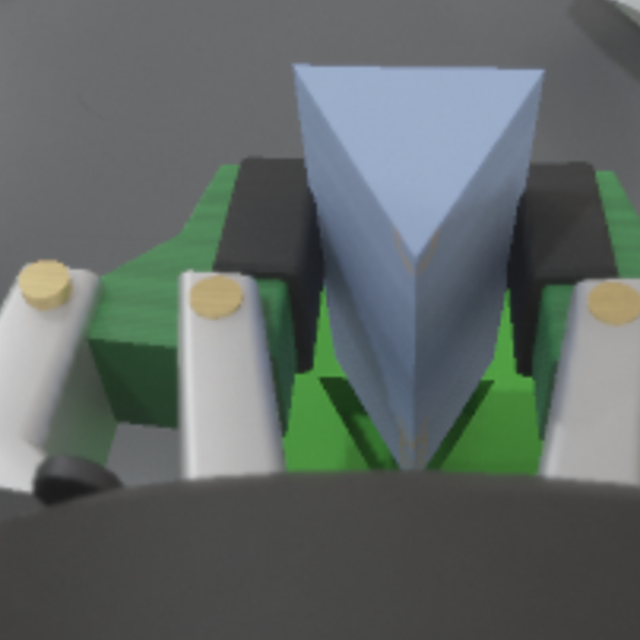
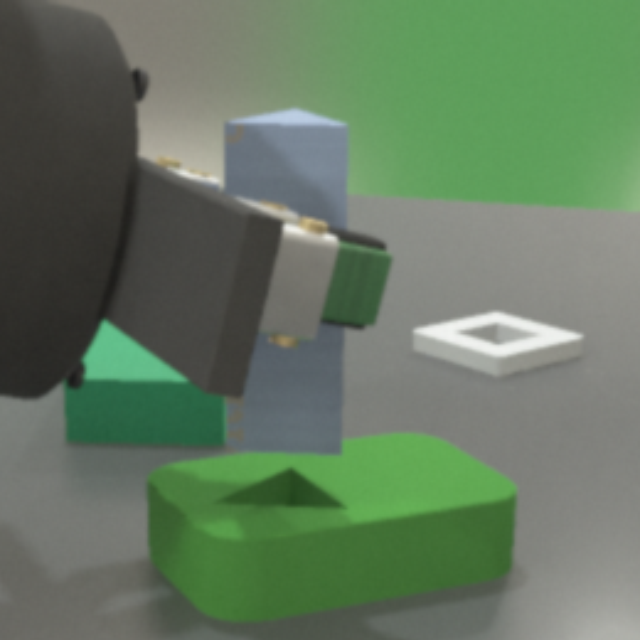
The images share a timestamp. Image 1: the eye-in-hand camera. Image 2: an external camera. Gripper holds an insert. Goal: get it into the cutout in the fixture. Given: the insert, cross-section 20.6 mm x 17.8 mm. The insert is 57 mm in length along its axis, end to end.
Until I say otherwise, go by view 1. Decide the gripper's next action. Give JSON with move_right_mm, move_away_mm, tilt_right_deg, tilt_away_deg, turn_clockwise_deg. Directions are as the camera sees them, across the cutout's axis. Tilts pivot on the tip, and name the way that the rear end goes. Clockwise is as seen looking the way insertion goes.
{"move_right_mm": -1.1, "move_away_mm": -0.1, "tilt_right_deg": 0, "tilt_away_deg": 0, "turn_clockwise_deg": 0}

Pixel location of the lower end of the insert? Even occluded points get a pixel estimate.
(413, 400)

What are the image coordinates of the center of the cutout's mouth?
(405, 426)

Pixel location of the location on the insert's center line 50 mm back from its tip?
(417, 176)

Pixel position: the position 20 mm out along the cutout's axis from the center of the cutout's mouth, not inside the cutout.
(404, 369)

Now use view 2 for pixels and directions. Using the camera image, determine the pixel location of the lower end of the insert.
(287, 442)

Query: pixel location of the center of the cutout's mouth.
(283, 492)

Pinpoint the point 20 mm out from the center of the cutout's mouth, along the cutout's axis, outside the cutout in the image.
(284, 387)

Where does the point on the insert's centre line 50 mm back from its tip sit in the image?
(289, 160)

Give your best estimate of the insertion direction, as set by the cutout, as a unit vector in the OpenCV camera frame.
[-0.01, 0.92, 0.40]

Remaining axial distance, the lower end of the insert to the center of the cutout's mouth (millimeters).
9.9 mm

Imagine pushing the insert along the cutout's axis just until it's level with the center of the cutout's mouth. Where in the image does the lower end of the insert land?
(286, 494)

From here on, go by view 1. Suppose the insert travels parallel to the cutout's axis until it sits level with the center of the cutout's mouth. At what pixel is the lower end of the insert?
(413, 425)

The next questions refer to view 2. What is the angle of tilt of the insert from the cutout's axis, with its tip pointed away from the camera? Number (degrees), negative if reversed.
0

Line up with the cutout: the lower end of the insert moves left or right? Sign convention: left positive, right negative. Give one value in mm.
0.5
